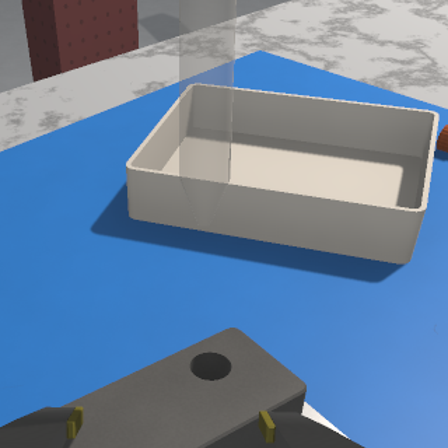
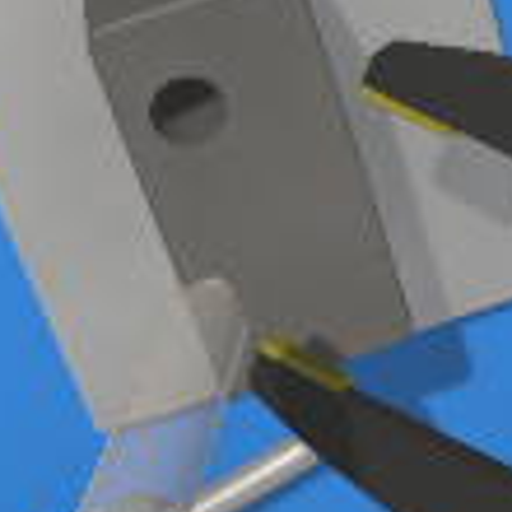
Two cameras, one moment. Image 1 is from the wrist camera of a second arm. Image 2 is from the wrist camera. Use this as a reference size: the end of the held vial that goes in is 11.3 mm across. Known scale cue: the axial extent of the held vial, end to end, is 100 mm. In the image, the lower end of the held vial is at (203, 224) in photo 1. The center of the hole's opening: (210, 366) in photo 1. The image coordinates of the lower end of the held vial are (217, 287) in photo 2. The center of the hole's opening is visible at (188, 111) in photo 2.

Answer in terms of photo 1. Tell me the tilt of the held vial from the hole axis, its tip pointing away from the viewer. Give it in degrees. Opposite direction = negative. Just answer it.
-16
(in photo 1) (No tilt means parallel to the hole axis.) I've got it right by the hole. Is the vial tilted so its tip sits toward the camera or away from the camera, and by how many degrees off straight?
Tip toward the camera, 16°
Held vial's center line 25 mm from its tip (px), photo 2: (183, 382)
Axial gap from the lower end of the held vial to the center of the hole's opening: 45 mm
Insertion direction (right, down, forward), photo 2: [-0.04, -0.41, 0.91]
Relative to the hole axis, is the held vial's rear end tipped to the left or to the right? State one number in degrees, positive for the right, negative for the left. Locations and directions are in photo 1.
-1
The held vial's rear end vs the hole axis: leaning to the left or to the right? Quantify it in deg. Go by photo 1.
1° left
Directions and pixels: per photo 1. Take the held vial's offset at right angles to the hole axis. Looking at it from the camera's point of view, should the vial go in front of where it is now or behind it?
behind
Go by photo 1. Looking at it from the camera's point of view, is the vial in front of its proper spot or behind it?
front
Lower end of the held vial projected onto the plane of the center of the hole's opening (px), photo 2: (188, 131)
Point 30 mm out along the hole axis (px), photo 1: (215, 277)
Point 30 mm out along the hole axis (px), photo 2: (206, 207)
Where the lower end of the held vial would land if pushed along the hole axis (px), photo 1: (199, 368)
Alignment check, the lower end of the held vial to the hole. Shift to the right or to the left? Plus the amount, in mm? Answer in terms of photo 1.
3 mm right
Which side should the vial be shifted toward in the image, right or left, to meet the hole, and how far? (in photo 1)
Right, 3 mm
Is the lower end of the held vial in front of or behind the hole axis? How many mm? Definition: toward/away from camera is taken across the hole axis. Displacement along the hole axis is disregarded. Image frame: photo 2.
3 mm behind
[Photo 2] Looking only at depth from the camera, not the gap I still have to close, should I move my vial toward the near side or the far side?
Toward the near side.
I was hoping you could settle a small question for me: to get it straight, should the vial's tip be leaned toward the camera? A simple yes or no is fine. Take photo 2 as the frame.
Yes
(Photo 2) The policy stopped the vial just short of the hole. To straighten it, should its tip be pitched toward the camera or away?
Its tip should be pitched toward the camera.
